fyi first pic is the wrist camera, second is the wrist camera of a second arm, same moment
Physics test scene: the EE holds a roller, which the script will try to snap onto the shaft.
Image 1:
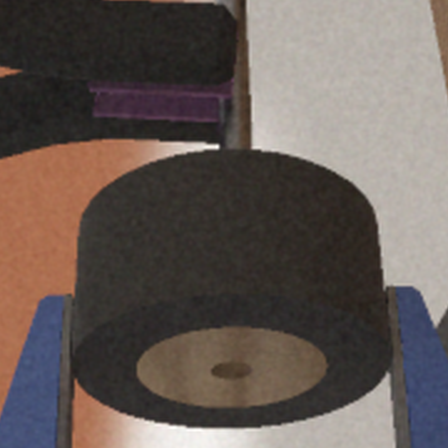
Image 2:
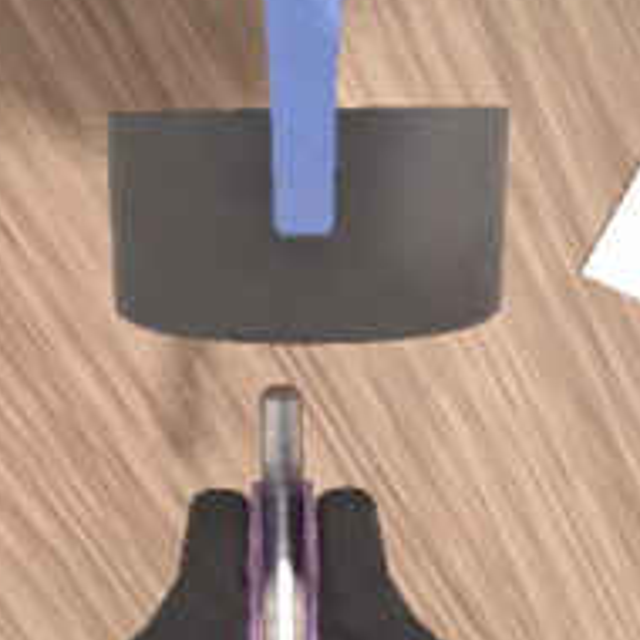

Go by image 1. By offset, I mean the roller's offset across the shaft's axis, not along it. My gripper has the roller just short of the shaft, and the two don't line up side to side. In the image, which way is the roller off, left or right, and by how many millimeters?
Left, 1.4 mm

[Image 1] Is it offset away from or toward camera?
Away

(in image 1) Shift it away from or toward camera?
Toward
